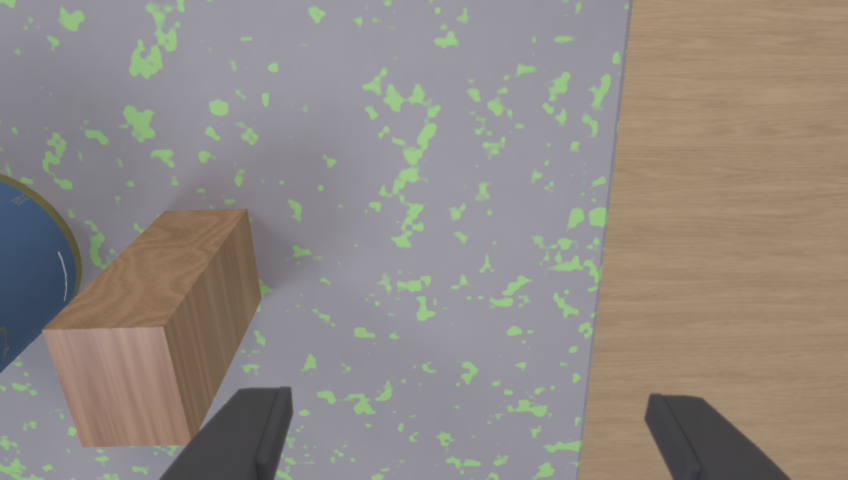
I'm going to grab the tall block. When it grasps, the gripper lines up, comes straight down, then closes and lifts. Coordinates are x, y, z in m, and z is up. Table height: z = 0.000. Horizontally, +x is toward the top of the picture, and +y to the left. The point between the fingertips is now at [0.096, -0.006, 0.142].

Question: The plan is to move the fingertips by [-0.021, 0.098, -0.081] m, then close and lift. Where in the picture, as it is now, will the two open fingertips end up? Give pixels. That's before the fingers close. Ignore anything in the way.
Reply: [36, 281] and [237, 286]

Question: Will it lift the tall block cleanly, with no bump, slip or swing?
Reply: Yes.

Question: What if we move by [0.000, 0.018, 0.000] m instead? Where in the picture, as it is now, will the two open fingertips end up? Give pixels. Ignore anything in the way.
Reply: [190, 398] and [543, 405]

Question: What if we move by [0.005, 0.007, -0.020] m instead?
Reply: [274, 317] and [582, 323]
